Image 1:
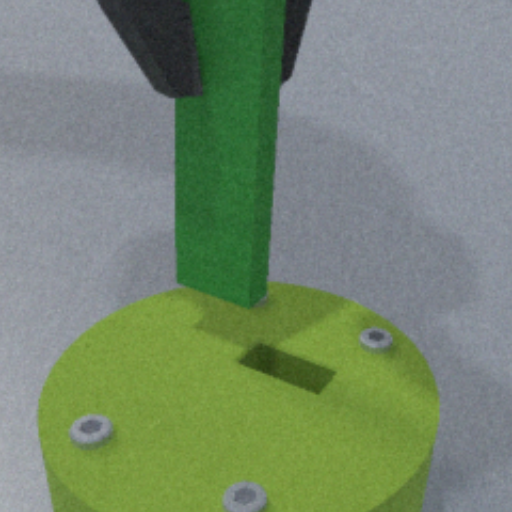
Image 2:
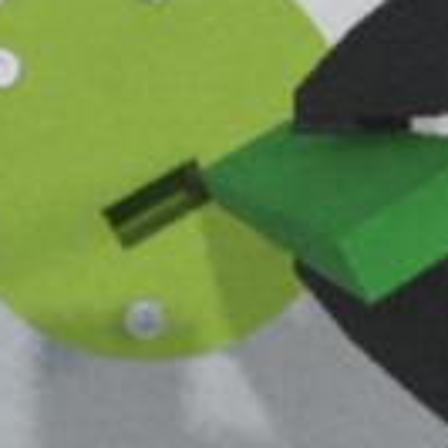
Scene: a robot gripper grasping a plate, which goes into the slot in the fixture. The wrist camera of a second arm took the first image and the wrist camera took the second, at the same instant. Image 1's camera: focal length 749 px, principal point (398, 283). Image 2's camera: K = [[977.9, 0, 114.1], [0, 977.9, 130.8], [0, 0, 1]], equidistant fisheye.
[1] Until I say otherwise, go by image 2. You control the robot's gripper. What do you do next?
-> Tilt the plate's back end 3° up in the image, pivoting on its leading end. Move the plate 13.7 mm left and 7.2 mm down in the image. Then guide it straight in.
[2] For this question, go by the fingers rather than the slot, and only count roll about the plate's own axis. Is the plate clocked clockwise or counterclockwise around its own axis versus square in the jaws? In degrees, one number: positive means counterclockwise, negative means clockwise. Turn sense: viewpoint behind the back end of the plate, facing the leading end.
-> 30
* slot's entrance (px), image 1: (287, 365)
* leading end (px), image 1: (221, 289)
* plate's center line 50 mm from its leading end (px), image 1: (229, 21)
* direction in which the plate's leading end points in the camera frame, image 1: [-0.14, 0.86, 0.48]
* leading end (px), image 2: (252, 162)
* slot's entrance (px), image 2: (159, 204)
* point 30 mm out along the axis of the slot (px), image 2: (176, 216)
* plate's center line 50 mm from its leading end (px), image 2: (348, 193)
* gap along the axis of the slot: 11.6 mm
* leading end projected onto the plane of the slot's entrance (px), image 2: (240, 161)
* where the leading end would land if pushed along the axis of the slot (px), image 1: (221, 337)
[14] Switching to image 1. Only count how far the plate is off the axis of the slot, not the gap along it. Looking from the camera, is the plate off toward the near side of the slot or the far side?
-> Far side
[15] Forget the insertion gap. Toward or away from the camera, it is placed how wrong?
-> Too far away from the camera
